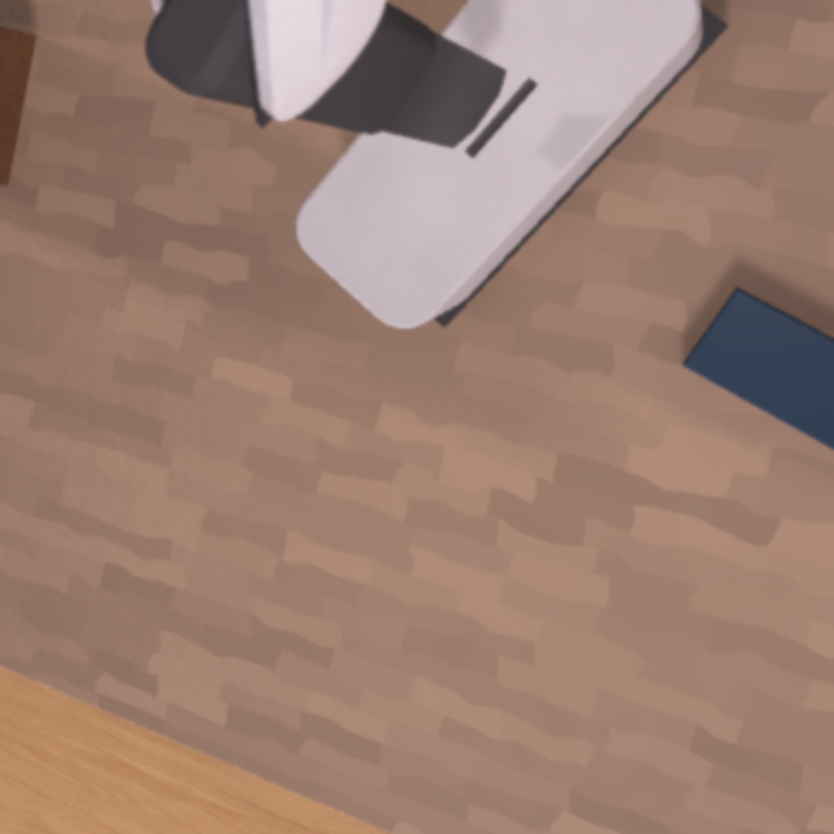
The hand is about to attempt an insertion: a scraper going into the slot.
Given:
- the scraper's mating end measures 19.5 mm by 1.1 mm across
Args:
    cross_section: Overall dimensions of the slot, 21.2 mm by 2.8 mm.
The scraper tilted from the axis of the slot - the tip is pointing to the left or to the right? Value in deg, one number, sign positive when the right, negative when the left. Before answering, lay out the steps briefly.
Tip at (486, 112)
50 mm back along its center line: (423, 88)
If it were straight, that would be at (440, 102)
The difference has a component of 18.6 px to the left
At about 5.39 px/mm, that's 18.6 / 5.39 = 3.5 mm
Its back end leans asin(3.5 / 50) = 4° that way, so its tip points to the right
Answer: 4
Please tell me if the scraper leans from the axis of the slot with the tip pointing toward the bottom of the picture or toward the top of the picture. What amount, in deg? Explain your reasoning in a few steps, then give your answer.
Tip at (486, 112)
50 mm back along its center line: (423, 88)
If it were straight, that would be at (440, 102)
The difference has a component of 14.8 px toward the top of the picture
At about 5.49 px/mm, that's 14.8 / 5.49 = 2.7 mm
Its back end leans asin(2.7 / 50) = 3° that way, so its tip points toward the bottom of the picture
Answer: 3° down
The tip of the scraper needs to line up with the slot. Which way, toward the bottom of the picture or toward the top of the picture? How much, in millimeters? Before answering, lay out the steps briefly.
Tip at (486, 112), slot at (500, 118)
Gap along the axis ≈ 6.9 mm
Pushed straight in, it lands at (491, 113)
Its miss has a component of 5.6 px toward the top of the picture
Scale that way ≈ 4.48 px/mm
Offset = 5.6 / 4.48 = 1.2 mm
Answer: 1.2 mm down
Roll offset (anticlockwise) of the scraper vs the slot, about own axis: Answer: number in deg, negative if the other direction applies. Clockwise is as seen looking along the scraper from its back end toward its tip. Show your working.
Across its tip, its midline runs from (473, 130) to (499, 93)
Matched to the slot, that would run from (471, 128) to (501, 95)
So it's rolled about 7° anticlockwise
Answer: 7
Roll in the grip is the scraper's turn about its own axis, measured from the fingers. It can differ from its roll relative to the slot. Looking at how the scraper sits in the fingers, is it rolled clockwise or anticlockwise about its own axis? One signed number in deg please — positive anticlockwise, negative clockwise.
7
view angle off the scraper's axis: 14°
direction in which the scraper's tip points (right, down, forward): [0.51, -0.12, 0.85]
